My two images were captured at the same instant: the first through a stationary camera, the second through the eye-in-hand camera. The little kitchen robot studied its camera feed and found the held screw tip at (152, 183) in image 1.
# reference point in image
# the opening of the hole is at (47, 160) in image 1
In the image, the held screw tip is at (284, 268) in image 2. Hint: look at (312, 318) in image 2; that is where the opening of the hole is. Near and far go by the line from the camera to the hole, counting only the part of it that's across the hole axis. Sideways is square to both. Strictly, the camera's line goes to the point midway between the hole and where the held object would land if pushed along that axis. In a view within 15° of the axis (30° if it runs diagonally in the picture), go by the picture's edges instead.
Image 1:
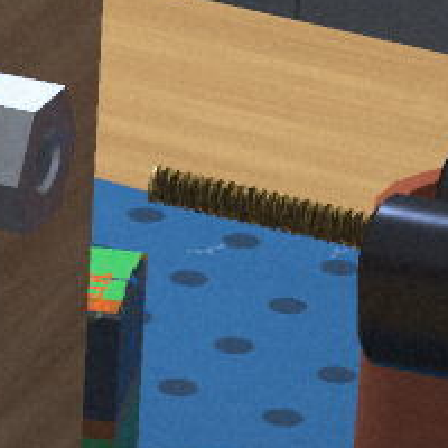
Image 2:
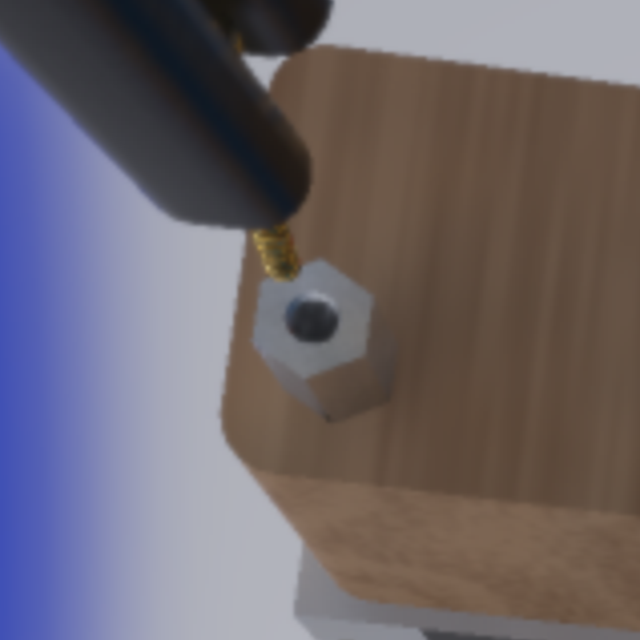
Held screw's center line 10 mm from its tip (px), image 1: (281, 212)
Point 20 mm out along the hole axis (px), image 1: (298, 212)
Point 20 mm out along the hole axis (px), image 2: (237, 188)
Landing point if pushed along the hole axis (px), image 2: (313, 319)
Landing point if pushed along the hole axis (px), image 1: (47, 161)
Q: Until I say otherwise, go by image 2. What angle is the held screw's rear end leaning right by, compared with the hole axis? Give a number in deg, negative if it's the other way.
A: +7
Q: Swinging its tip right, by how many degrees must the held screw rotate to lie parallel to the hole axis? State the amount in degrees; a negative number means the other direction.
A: +7
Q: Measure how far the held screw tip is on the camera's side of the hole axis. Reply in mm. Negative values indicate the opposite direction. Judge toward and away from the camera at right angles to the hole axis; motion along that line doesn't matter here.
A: +0.1
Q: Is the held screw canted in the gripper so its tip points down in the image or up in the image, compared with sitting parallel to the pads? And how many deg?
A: 13° down
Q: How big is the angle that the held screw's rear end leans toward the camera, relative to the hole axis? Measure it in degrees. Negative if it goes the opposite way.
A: -3
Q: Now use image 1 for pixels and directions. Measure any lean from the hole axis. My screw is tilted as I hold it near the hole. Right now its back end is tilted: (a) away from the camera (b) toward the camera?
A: a
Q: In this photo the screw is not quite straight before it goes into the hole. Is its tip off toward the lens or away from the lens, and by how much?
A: Toward the lens, 8°
